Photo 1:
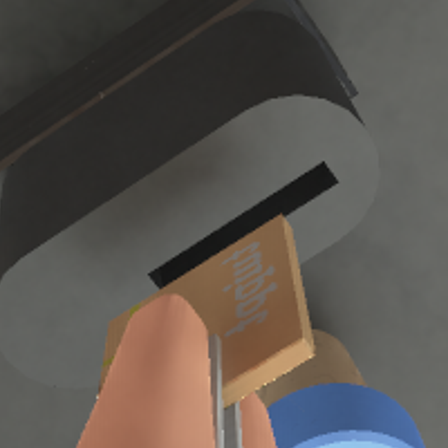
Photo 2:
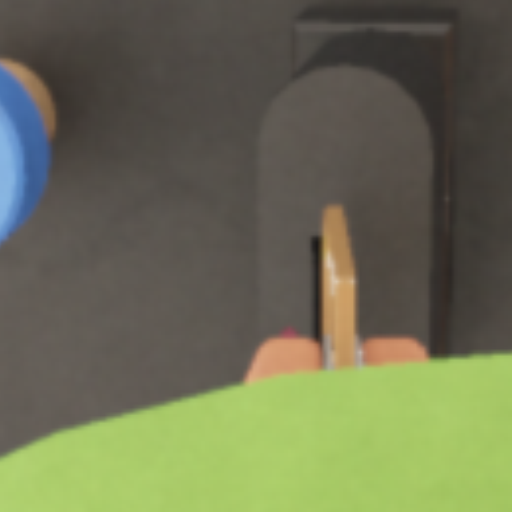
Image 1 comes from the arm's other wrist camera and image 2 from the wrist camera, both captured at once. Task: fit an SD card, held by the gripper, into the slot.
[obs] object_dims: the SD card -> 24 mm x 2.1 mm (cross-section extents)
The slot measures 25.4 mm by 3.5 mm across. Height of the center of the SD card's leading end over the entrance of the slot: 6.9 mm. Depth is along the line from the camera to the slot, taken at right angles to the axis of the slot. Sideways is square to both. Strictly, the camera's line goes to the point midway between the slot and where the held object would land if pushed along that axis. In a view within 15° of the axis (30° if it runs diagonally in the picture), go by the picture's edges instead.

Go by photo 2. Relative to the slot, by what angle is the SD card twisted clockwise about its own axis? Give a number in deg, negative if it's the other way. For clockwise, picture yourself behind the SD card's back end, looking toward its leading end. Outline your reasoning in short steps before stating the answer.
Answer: Across its leading end, its midline runs from [323, 306] to [341, 306]
Matched to the slot, that would run from [323, 306] to [341, 306]
So it's rolled about 0°
=> 0
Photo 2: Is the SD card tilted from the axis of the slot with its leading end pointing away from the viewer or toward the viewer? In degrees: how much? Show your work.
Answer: Leading end at [332, 306]
20 mm back along its center line: [339, 358]
If it were straight, that would be at [310, 360]
The difference has a component of 12.1 px toward the viewer
At about 8.78 px/mm, that's 12.1 / 8.78 = 1.4 mm
Its back end leans asin(1.4 / 20) = 4° that way, so its leading end points away from the viewer
=> Away, 4 degrees
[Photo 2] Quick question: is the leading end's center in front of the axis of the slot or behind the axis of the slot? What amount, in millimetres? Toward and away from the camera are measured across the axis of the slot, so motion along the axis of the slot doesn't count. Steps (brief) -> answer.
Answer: Photo 2: leading end at [332, 306], slot at [326, 336]
Photo 1: leading end at [199, 274], slot at [242, 228]
Let g be the gap along the axis, d the offset away from photo 2's camera, and s the offset to the right in photo 2
s ≈ -0.6 mm
In photo 2 it looks -3.6 mm out along the axis: 0.33 g + 0.94 d = -3.6
In photo 1 it looks 3.8 mm out along the axis: 0.48 g + 0.01 d - 0.88 s = 3.8
Solving: g = 6.9 mm, d = -6.3 mm
=> In front, 6.3 mm
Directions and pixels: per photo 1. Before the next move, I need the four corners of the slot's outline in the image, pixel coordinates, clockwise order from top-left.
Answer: [147, 274], [323, 161], [339, 182], [163, 294]
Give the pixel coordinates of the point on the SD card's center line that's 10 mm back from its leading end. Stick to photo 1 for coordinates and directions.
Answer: [199, 311]
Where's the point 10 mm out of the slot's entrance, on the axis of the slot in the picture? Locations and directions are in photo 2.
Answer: [316, 362]
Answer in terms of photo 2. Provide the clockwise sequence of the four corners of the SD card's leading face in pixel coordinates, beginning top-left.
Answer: [323, 207], [341, 207], [340, 402], [323, 402]
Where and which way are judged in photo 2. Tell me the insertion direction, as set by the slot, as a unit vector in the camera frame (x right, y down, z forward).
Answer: [0.13, -0.30, 0.95]
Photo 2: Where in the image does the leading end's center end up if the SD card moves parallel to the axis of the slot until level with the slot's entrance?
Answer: [339, 290]
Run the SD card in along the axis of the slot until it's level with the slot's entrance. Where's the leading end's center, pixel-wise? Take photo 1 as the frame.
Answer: [193, 246]
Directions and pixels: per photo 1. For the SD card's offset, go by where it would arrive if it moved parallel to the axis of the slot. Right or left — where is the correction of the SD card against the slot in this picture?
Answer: Right
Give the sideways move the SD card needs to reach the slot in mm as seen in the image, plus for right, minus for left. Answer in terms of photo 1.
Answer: +6.2 mm
